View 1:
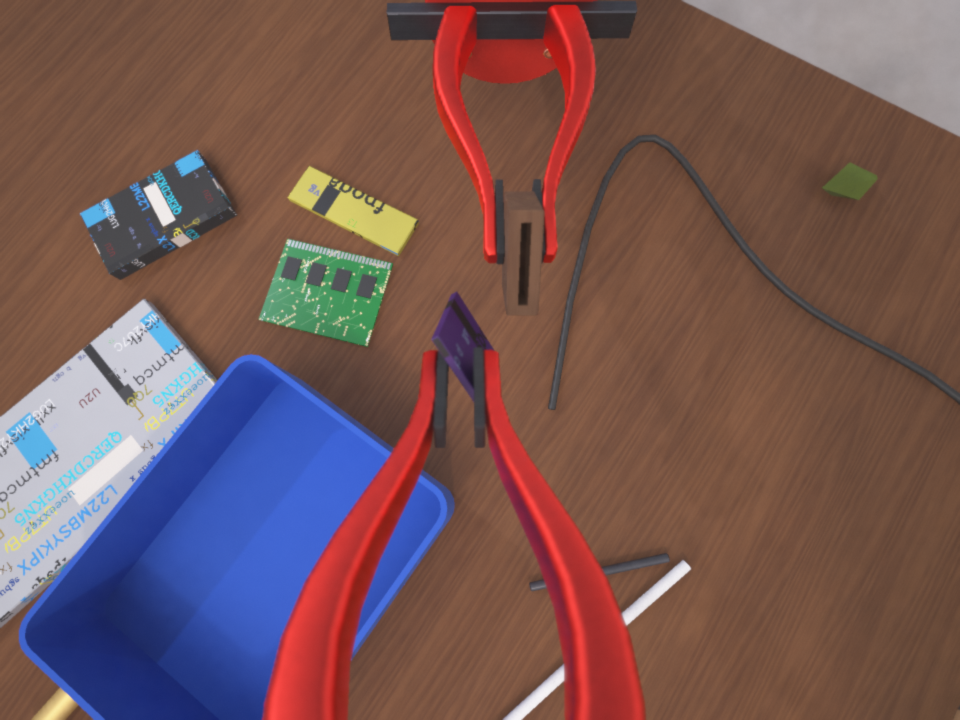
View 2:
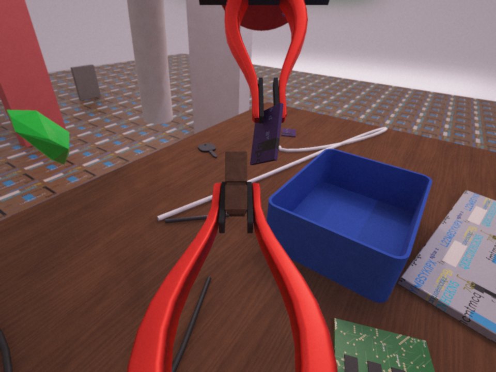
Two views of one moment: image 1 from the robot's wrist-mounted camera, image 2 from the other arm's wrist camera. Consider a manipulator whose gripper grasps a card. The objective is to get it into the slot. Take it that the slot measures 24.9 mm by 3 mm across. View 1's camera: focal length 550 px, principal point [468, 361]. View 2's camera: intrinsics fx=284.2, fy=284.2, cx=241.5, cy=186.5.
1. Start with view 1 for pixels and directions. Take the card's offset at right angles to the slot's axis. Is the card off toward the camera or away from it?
away
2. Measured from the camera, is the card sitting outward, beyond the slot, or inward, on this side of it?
Outward
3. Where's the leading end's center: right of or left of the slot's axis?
left
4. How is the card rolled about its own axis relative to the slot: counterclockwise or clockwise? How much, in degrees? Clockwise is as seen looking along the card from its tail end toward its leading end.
31.2 degrees counterclockwise
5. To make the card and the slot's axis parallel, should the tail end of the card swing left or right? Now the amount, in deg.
6.9 degrees right
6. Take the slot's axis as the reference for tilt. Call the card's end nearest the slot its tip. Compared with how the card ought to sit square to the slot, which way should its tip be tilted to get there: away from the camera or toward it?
Toward it
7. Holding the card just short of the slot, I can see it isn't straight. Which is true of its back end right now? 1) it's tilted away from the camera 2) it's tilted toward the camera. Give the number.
2
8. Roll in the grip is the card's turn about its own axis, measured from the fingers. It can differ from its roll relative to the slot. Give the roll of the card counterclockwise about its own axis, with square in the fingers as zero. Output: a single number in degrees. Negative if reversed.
31.2
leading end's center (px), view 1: [475, 325]
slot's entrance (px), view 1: [524, 265]
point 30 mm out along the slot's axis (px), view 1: [535, 305]
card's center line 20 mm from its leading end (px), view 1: [466, 355]
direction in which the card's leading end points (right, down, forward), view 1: [0.13, -0.46, 0.88]
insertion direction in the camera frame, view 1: [0.00, -0.47, 0.88]
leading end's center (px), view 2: [262, 162]
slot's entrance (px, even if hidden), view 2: [236, 159]
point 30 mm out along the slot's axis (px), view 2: [237, 103]
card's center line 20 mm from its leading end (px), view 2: [266, 128]
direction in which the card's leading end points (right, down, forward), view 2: [-0.12, 0.98, -0.13]
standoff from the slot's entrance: 2.5 mm
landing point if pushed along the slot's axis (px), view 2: [262, 167]
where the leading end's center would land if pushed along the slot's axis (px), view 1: [475, 322]
